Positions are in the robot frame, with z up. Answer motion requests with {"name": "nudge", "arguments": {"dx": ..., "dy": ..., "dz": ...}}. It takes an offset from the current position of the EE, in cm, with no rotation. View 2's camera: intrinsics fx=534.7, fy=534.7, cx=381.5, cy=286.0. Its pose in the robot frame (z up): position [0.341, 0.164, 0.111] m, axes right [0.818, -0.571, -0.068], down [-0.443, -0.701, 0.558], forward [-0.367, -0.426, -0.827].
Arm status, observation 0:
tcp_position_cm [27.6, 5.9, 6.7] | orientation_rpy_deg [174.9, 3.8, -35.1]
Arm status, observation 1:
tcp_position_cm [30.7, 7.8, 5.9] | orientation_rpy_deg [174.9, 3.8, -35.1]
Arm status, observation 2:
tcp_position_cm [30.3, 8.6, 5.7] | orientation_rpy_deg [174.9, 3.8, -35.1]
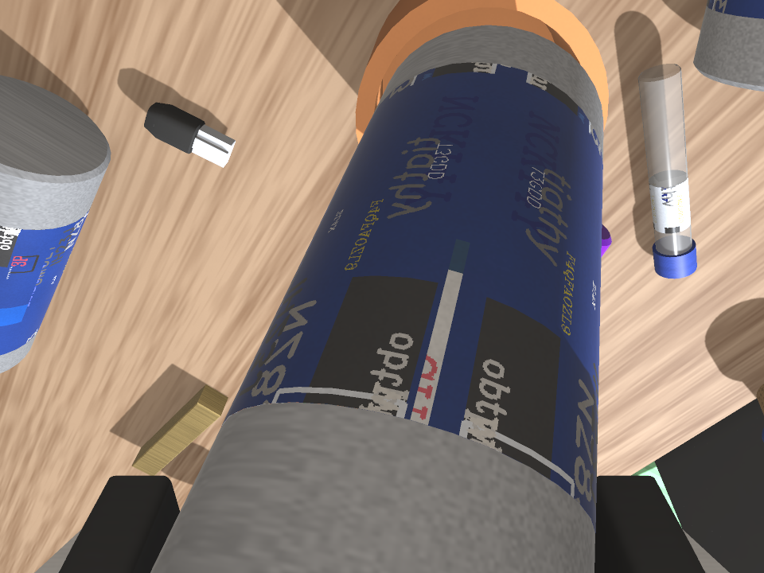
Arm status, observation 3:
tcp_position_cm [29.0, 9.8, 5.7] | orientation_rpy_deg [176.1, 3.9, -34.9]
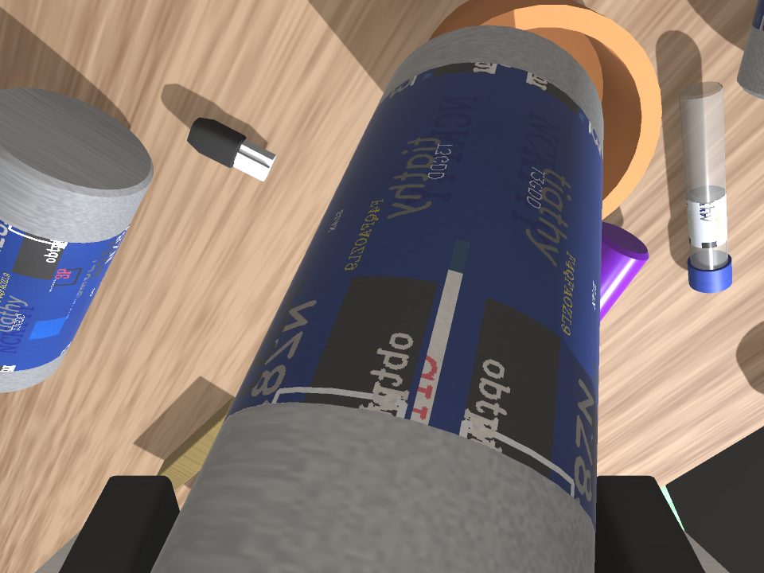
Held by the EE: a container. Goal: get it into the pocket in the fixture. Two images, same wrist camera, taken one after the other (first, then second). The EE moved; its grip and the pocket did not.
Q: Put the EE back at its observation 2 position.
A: {"name": "nudge", "arguments": {"dx": 1.3, "dy": -1.2, "dz": 0.0}}
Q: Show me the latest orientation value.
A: [176.1, 3.9, -34.9]
